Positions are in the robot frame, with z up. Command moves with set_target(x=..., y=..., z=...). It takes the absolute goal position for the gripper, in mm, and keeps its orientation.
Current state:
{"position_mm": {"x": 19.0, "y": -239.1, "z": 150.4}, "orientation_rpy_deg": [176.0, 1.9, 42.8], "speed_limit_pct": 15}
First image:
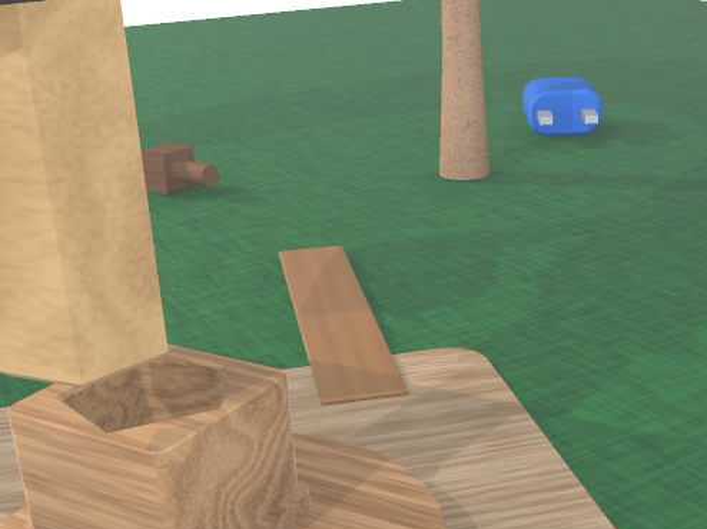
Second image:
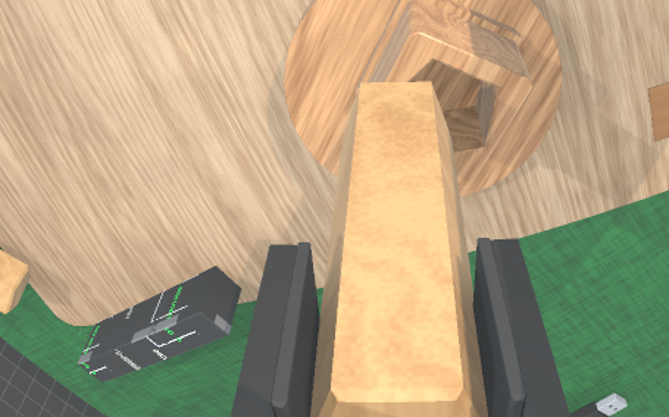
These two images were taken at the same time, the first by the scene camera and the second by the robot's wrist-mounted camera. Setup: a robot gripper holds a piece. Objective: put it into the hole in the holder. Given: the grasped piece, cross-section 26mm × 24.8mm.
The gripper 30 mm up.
set_target(x=19.0, y=-239.1, z=180.4)
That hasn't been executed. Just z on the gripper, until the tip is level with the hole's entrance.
set_target(x=19.0, y=-239.1, z=138.9)
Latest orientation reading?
[176.0, 1.9, 42.8]
